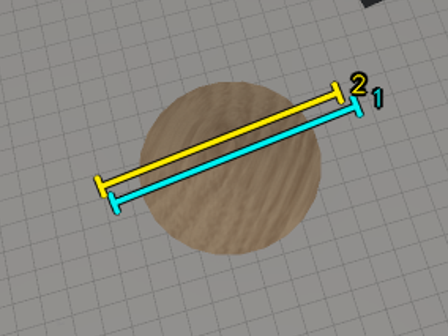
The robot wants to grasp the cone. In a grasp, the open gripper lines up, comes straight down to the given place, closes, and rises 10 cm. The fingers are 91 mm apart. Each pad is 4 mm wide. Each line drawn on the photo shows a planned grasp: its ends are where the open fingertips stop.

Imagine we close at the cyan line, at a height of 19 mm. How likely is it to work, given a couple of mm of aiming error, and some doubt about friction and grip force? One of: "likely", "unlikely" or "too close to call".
unlikely
